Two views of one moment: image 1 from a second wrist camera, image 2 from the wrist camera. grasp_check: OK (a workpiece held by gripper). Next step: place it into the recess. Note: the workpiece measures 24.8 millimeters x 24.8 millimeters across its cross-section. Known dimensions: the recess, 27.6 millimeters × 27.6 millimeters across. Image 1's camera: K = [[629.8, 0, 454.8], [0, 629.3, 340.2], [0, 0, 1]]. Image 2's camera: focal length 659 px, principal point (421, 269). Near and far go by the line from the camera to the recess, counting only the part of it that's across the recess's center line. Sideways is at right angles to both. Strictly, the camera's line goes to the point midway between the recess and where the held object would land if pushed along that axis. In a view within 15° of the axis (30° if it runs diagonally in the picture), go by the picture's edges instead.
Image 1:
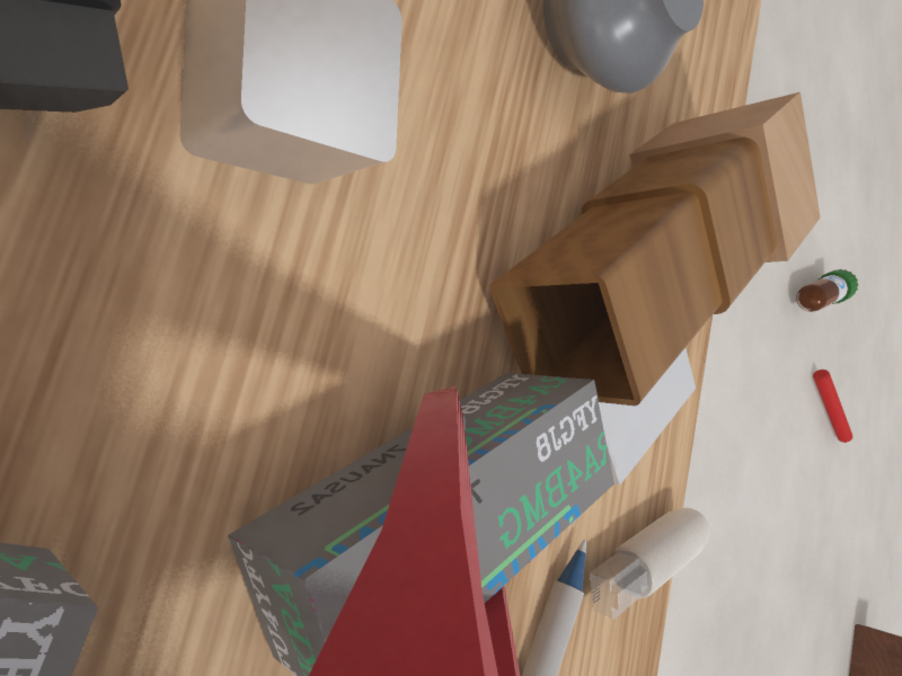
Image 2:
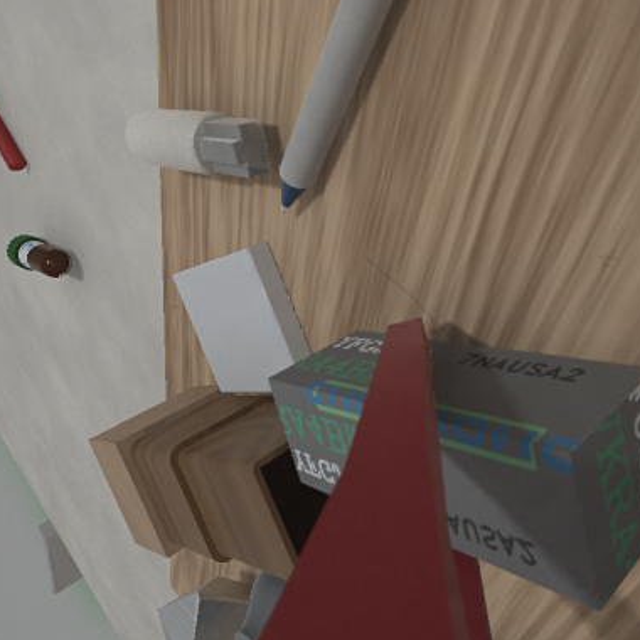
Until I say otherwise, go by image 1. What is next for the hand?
Tilt the workpiece's rear end 8° right and 7° away from the camera, pivoting on its tip. Shift the workpiece 12.4 mm left and 15.5 mm toward the camera. Then guide it straight in.
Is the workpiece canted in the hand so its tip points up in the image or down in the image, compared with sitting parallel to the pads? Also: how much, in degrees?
0°
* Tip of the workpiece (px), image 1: (558, 425)
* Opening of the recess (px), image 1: (561, 342)
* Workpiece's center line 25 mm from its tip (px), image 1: (487, 477)
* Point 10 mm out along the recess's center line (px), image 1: (536, 366)
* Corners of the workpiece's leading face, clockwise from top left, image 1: (506, 372), (594, 379), (615, 483), (528, 465)
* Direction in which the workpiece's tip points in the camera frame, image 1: [0.69, -0.34, 0.64]
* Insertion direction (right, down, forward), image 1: [0.63, -0.51, 0.58]
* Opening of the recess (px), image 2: (333, 489)
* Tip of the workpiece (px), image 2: (329, 403)
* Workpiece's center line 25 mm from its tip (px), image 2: (405, 423)
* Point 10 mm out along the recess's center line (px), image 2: (358, 493)
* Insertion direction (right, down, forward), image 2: [-0.64, 0.16, 0.75]
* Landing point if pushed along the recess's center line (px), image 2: (317, 403)
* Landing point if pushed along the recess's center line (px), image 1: (570, 412)
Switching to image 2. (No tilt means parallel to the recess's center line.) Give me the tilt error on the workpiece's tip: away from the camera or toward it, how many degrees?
Toward the camera, 6°
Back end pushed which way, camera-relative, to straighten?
Toward the camera.
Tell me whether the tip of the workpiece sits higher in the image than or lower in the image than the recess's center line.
Higher
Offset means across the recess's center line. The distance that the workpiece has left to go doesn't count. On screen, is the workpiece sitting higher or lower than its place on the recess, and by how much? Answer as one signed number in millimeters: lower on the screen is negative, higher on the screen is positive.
+18.6 mm
